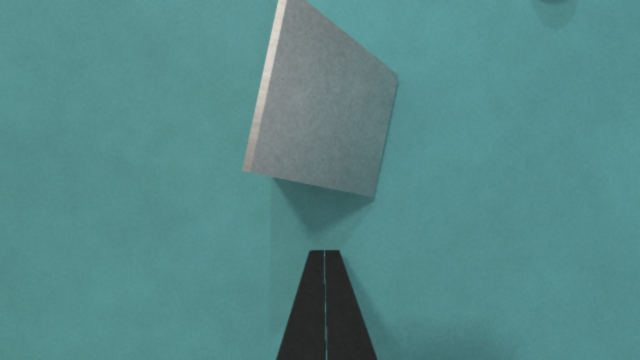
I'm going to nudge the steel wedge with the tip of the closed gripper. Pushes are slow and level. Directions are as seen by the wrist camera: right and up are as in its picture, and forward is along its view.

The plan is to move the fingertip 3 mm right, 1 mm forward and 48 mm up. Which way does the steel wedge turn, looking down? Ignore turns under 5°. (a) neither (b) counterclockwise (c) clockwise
b

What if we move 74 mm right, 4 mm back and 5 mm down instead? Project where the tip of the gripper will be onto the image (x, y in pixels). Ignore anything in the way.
[537, 274]

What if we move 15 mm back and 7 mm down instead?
[325, 290]
